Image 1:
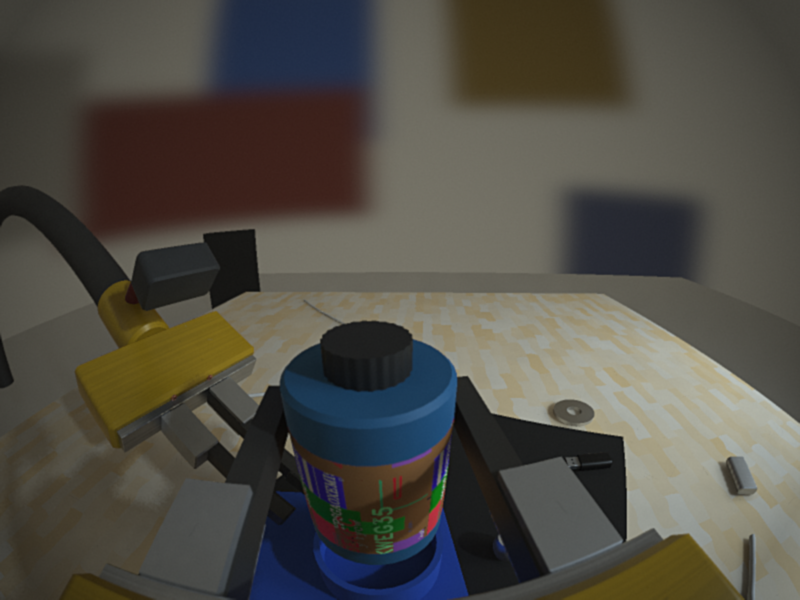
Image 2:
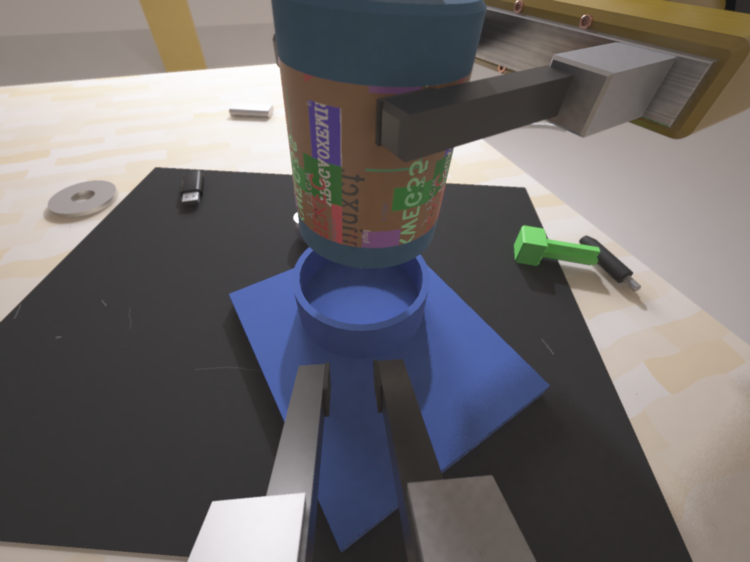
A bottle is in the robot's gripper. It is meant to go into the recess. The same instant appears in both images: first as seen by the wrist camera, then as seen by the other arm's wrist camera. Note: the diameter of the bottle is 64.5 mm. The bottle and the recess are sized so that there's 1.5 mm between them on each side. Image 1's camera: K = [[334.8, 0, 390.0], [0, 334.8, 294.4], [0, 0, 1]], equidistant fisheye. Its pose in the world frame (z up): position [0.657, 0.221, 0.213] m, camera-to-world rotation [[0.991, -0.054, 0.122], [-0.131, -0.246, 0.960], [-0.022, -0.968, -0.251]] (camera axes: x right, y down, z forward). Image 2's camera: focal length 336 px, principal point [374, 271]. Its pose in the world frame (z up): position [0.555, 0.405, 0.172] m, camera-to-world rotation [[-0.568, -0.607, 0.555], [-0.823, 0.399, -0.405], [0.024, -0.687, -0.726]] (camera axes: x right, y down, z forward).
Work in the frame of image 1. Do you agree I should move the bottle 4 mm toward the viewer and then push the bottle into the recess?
No. That move goes the wrong way. Tilt the bottle's top 3° away from the viewer, pivoting on its lower end. Move the bottle 4 mm away from the viewer. Then slide it straight in.
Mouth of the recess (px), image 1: [377, 540]
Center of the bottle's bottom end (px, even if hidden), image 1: [376, 513]
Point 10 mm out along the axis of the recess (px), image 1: [377, 531]
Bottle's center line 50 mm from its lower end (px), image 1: [372, 445]
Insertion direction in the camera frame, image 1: [0.02, 0.97, 0.25]
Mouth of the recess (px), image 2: [361, 273]
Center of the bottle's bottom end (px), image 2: [367, 224]
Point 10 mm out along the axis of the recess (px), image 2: [361, 260]
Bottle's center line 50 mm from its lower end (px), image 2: [372, 119]
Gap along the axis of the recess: 32 mm
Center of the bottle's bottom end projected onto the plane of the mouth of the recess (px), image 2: [366, 270]
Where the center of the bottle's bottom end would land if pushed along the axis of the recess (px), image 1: [379, 545]

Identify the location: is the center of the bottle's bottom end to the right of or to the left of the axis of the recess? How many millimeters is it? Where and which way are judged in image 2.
Right, 3 mm
